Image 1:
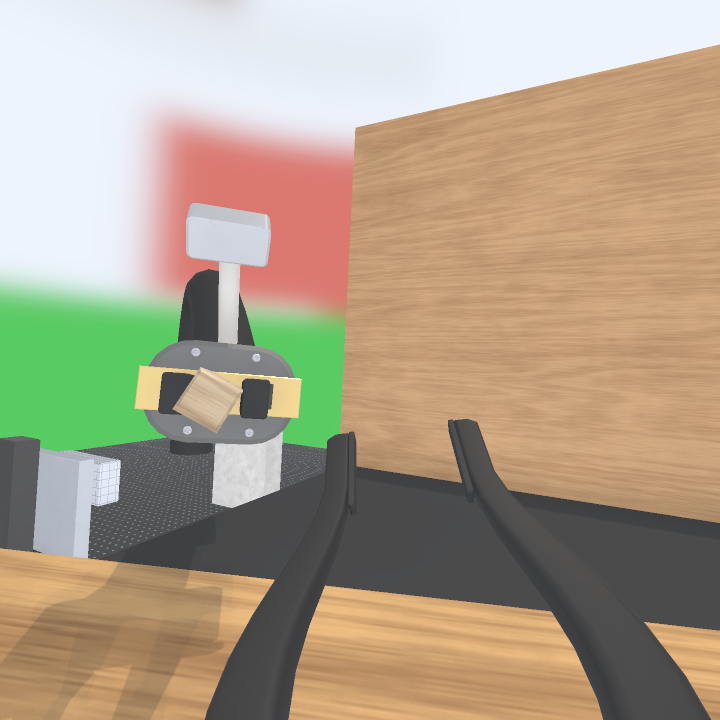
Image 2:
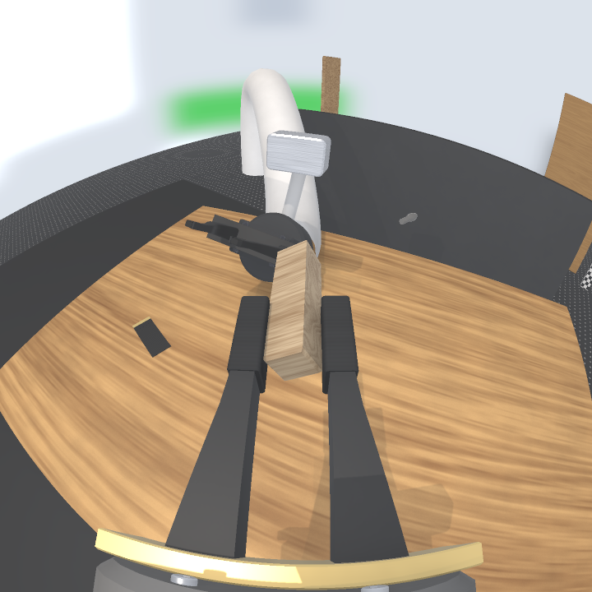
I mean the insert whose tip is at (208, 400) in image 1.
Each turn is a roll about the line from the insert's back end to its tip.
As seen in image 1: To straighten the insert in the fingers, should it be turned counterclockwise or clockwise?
Counterclockwise
